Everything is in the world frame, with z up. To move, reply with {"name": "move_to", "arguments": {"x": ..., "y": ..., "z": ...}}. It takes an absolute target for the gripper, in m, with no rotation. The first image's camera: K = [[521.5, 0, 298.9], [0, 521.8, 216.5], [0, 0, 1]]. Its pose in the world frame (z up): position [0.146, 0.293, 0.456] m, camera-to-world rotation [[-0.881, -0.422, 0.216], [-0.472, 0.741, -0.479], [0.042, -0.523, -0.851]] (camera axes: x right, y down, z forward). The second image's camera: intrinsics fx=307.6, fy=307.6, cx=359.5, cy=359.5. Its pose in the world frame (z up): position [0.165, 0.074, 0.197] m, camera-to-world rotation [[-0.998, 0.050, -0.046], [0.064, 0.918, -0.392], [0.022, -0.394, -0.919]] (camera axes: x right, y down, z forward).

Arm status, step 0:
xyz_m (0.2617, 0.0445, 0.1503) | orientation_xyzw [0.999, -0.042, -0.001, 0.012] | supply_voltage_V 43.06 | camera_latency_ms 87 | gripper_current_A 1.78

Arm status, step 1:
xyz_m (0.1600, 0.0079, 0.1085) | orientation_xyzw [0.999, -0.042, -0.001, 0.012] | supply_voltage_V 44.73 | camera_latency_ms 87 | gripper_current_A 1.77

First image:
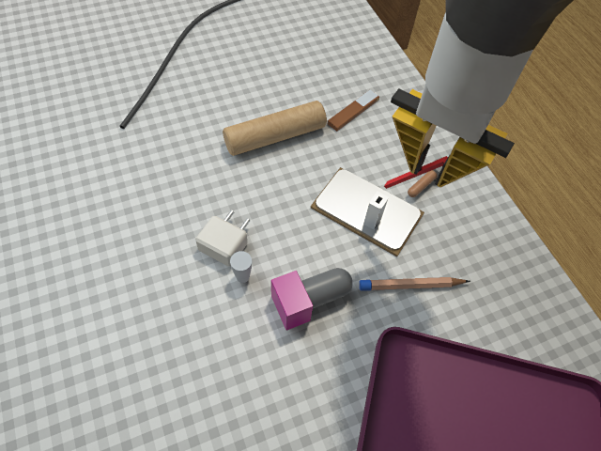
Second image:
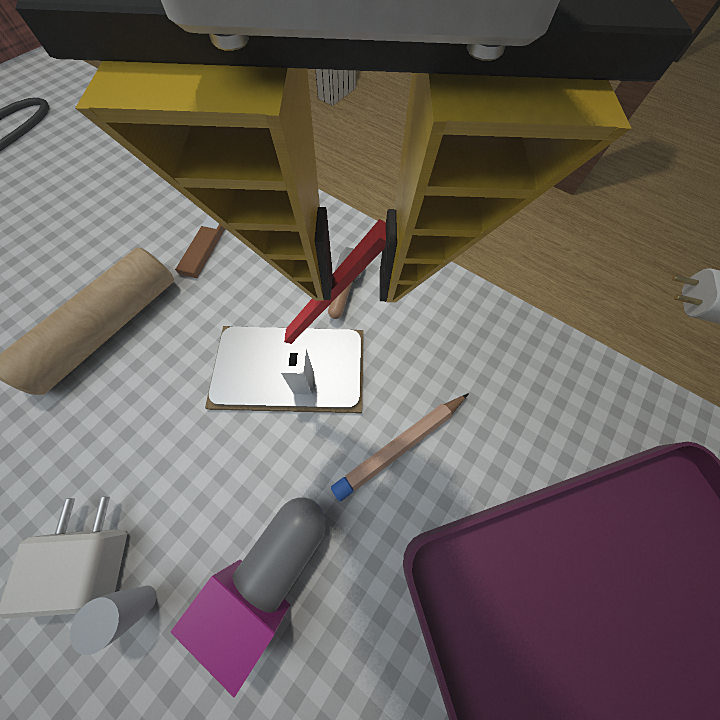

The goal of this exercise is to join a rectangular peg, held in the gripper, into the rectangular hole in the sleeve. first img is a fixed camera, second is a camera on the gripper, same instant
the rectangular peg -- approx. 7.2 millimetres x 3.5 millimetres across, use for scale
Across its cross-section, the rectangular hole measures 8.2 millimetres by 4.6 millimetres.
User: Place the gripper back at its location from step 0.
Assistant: {"name": "move_to", "arguments": {"x": 0.2617, "y": 0.0445, "z": 0.1503}}
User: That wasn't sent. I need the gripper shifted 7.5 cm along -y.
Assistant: {"name": "move_to", "arguments": {"x": 0.1600, "y": -0.0671, "z": 0.1085}}
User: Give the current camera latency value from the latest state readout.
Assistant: 87 ms
